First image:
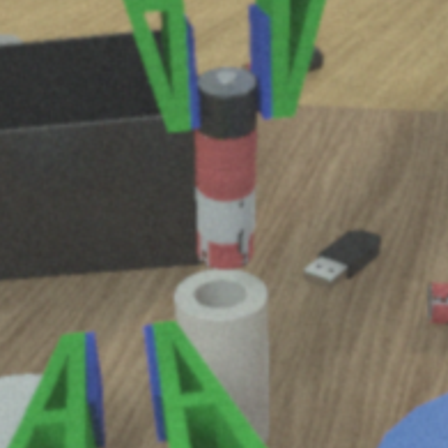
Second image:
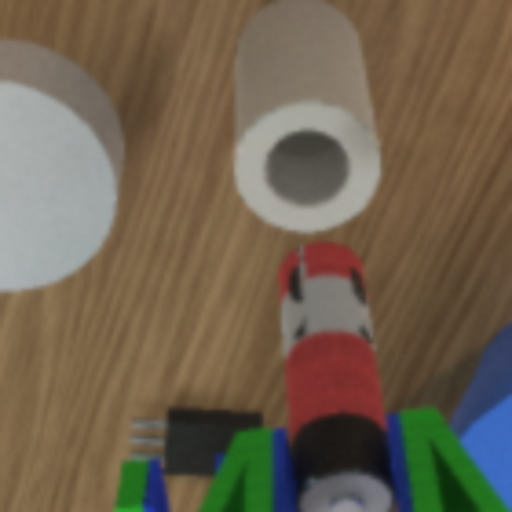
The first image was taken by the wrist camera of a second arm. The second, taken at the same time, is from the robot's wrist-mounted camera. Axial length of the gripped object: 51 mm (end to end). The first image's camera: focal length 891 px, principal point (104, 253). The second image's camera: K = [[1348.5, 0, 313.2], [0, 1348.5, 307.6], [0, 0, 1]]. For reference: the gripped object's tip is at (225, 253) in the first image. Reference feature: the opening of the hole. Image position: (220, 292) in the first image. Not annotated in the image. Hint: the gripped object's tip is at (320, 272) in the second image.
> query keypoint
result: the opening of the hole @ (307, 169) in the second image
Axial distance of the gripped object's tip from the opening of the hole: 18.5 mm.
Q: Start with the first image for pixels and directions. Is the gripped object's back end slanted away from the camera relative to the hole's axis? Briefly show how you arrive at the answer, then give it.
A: If it were straight, the gripped object would be seen about 59° from end-on
It's seen about 50° from end-on
Its back end leans 59 - 50 = 9° towards the camera, so its tip points away from the camera
=> no
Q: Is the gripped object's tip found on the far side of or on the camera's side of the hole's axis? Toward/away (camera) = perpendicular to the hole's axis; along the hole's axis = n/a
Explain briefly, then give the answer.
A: The first image: tip at (225, 253), hole at (220, 292)
The second image: tip at (320, 272), hole at (307, 169)
Let g be the gap along the axis, d the offset away from the first image's camera, and s the offset to the right in the first image
s ≈ 1.8 mm
In the first image it looks 10.0 mm out along the axis: 0.84 g + 0.55 d = 10.0
In the second image it looks 17.4 mm out along the axis: 0.46 g - 0.88 d + 0.08 s = 17.4
Solving: g = 18.4 mm, d = -10.0 mm
=> camera's side
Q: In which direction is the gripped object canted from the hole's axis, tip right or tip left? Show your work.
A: Tip at (225, 253)
50 mm back along its center line: (226, 81)
If it were straight, that would be at (218, 67)
The difference has a component of 7.3 px right
At about 4.43 px/mm, that's 7.3 / 4.43 = 1.6 mm
Its back end leans asin(1.6 / 50) = 2° that way, so its tip points left
=> left
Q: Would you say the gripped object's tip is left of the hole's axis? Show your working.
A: Tip at (225, 253), hole at (220, 292)
Gap along the axis ≈ 18.5 mm
Pushed straight in, it lands at (228, 312)
Its miss has a component of 6.5 px right
Scale that way ≈ 3.67 px/mm
Offset = 6.5 / 3.67 = 1.8 mm
=> no
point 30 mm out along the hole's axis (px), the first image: (216, 196)
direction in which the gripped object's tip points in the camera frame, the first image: [0.08, 0.77, 0.63]
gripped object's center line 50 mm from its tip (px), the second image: (346, 503)
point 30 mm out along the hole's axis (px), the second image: (314, 257)
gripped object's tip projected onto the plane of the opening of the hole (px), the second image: (316, 218)
